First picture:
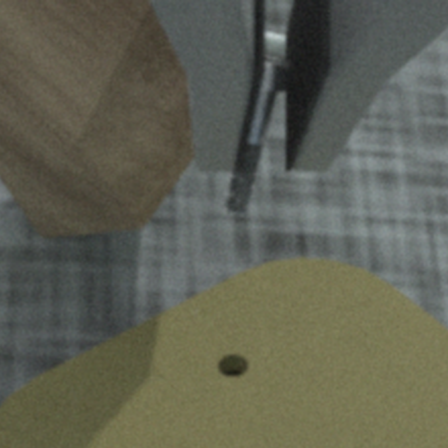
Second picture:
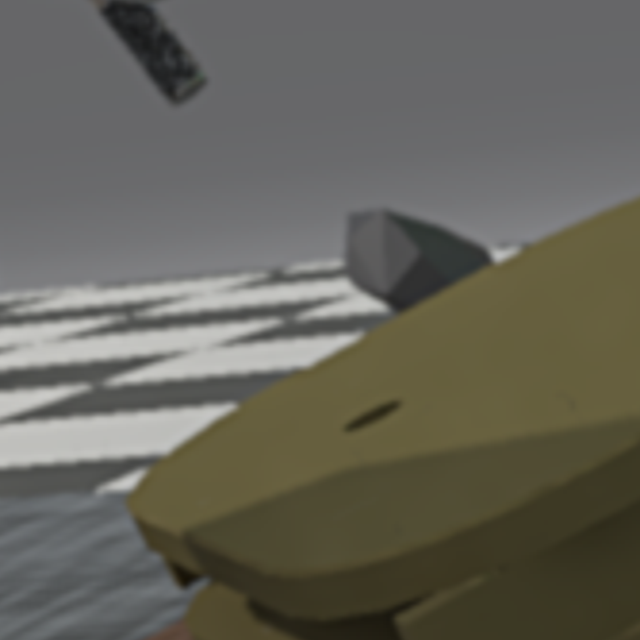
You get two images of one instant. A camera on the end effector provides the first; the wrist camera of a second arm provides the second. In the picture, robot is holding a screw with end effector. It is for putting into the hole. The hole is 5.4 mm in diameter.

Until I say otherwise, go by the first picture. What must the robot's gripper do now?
Tilt the screw's rear end 12° left and 18° closer to the camera, pivoting on its tip. Move the screw 1.8 mm closer to the camera. Then slide it straight in.
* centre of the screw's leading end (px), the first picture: (235, 209)
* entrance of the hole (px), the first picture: (232, 365)
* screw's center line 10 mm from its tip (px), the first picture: (252, 136)
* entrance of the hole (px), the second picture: (373, 415)
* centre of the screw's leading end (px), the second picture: (190, 92)
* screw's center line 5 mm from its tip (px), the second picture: (153, 44)
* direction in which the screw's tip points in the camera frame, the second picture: [0.59, 0.77, -0.24]
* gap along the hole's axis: 29.8 mm
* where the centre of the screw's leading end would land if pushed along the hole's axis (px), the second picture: (353, 424)
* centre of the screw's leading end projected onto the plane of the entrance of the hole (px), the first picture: (232, 357)
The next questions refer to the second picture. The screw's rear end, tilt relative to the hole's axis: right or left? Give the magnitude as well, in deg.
11° left
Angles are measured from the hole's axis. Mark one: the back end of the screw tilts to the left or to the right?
left
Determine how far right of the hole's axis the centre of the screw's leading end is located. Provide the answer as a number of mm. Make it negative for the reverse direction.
-1.7
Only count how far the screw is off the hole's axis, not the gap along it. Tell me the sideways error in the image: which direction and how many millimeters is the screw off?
Left, 1.7 mm
